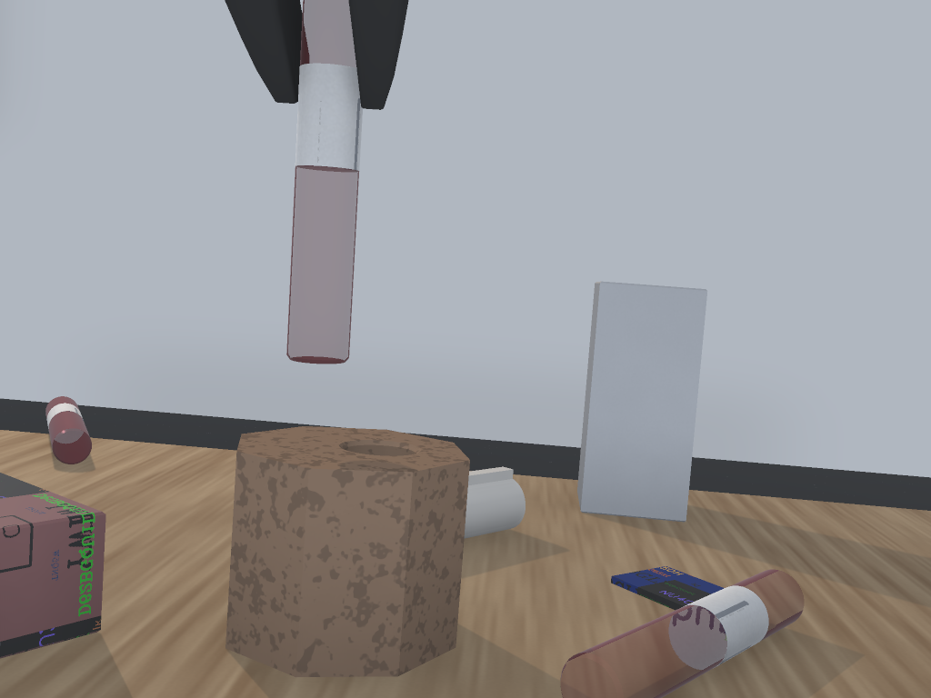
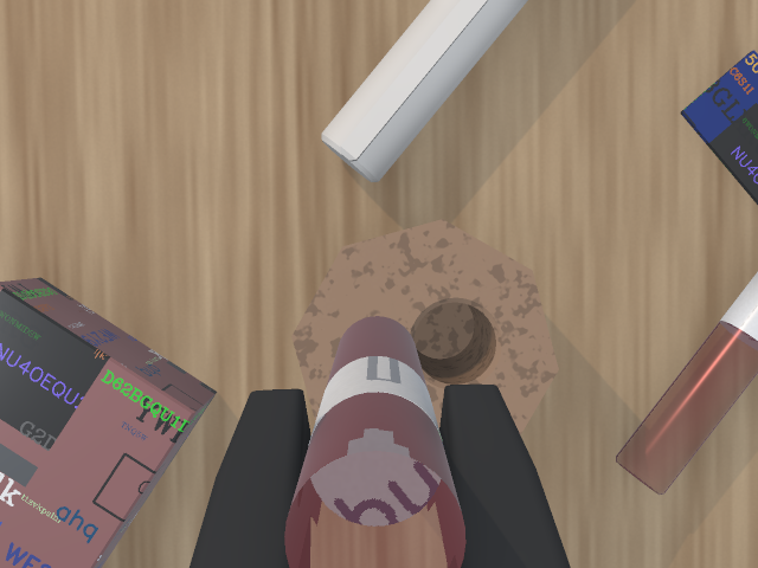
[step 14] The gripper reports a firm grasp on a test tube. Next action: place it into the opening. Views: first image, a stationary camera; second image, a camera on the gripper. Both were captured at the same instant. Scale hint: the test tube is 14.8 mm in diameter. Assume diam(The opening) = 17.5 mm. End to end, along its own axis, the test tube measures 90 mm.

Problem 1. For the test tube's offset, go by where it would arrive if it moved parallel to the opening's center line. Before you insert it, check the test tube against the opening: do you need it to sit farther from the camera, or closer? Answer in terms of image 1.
Closer

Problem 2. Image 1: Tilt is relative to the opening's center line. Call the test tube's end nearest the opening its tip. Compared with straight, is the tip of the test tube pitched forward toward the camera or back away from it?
The tip is pitched back away from the camera.

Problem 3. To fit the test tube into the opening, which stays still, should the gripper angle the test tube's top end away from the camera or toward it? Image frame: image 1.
Angle the top end 1.9 degrees away from the camera.

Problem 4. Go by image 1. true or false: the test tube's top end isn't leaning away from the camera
true

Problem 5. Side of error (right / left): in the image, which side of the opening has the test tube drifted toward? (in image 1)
Left

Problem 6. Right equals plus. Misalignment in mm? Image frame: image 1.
-16.2 mm

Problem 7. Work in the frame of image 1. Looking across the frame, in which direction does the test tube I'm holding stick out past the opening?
To the left.
